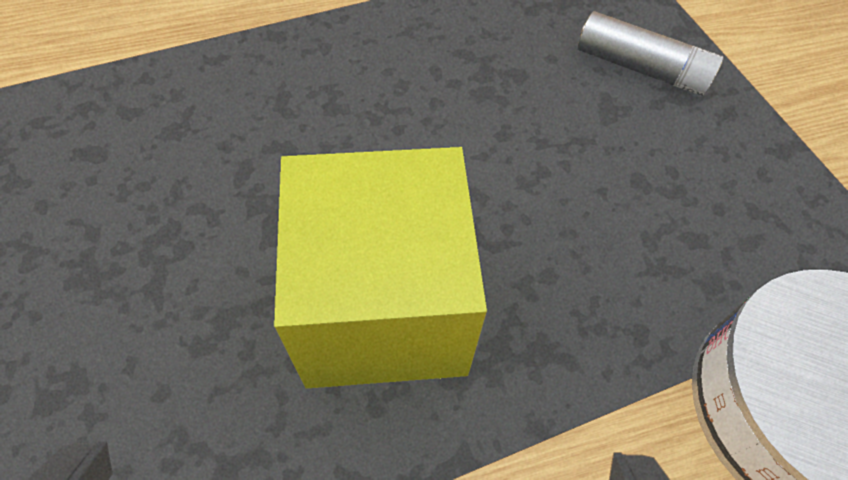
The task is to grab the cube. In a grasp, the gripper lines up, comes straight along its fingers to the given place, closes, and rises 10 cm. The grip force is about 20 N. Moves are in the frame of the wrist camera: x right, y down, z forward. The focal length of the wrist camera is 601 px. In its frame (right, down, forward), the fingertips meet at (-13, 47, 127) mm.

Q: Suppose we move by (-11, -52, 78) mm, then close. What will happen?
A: It's held firmly, and lifts cleanly.

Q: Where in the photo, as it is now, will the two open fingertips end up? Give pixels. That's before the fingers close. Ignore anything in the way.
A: (198, 220) and (507, 228)

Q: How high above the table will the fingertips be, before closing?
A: 57 mm
